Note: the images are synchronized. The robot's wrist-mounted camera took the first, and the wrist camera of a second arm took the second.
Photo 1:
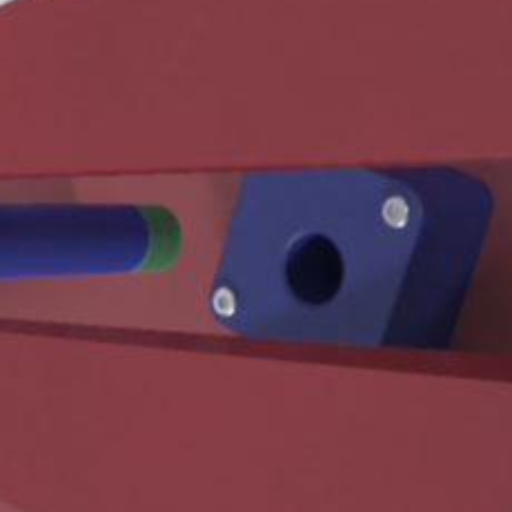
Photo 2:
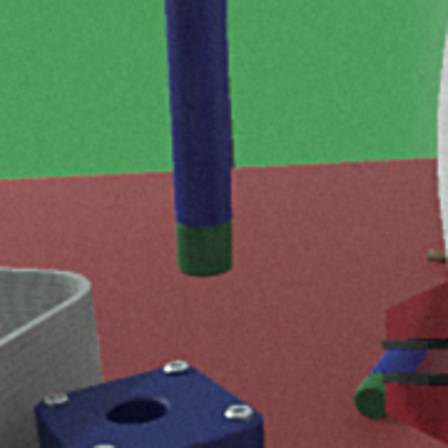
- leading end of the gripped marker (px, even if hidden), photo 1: [158, 237]
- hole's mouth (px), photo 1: [311, 269]
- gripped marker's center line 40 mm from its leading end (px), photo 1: [27, 239]
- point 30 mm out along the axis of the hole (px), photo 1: [238, 281]
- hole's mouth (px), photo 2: [136, 409]
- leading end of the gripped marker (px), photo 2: [205, 269]
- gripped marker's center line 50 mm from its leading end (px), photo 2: [197, 38]
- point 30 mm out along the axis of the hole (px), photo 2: [122, 286]
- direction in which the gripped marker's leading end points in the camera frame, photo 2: [0.03, 0.92, 0.39]
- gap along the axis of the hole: 30.0 mm
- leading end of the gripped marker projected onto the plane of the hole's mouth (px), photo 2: [214, 388]
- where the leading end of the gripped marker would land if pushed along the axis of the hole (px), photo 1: [236, 229]
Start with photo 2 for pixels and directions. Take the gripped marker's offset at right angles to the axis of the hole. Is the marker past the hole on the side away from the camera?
Yes
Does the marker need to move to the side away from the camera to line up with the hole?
No
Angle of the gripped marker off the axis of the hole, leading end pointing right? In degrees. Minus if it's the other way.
-2
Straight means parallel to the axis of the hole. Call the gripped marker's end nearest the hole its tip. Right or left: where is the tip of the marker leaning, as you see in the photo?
left
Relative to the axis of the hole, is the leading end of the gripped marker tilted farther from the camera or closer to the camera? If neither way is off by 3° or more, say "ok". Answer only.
ok
